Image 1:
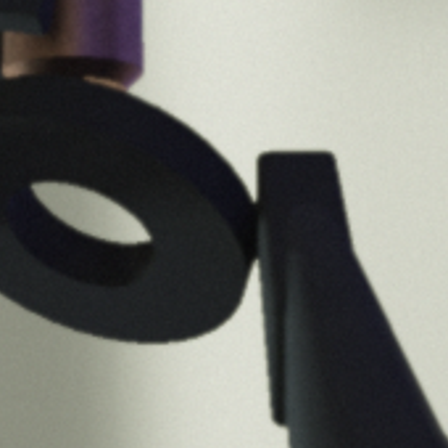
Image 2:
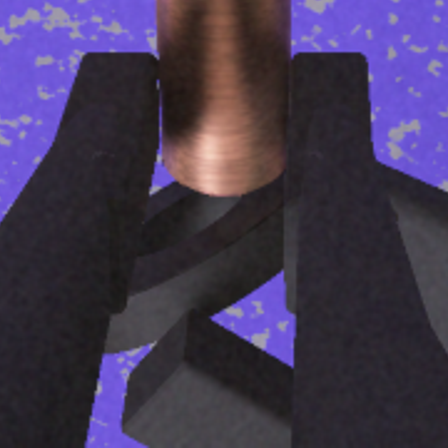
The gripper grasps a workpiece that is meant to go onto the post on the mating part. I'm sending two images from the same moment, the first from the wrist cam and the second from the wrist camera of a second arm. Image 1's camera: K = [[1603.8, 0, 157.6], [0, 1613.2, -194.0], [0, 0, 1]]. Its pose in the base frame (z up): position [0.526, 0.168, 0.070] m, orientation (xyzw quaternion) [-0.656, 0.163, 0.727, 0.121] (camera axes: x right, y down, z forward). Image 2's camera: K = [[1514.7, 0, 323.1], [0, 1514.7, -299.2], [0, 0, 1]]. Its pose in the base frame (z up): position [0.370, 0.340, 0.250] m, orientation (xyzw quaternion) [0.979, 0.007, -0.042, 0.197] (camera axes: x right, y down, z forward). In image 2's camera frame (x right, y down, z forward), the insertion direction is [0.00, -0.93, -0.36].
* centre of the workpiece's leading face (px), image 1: (99, 191)
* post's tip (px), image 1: (73, 90)
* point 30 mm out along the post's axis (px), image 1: (69, 365)
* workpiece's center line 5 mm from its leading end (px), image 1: (84, 226)
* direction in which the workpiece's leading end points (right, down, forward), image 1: [0.31, -0.61, 0.73]
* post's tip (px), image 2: (227, 164)
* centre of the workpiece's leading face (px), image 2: (185, 217)
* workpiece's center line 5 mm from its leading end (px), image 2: (202, 251)
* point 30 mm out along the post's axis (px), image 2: (232, 349)
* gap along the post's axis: 10.5 mm
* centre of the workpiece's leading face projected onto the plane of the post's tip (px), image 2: (183, 150)
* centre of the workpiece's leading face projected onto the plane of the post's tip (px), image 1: (100, 101)
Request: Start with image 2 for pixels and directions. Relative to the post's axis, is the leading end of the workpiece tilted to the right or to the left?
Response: left
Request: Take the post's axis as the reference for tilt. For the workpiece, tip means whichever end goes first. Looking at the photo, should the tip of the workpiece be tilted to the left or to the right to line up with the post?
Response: To the right.
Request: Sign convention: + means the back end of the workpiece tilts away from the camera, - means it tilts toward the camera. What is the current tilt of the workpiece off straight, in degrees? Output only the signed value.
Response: -22
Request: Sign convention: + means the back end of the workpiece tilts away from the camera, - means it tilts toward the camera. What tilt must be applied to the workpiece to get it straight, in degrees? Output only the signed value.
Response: +22
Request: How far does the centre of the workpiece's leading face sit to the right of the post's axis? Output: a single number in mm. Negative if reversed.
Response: -5.6
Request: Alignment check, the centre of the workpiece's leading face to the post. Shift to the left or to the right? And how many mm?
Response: right, 5.6 mm
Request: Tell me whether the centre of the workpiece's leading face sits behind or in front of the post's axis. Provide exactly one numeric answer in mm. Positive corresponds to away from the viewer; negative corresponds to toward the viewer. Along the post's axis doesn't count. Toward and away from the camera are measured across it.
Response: 3.3
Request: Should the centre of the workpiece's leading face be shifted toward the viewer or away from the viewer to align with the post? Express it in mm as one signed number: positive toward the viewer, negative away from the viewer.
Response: 3.3
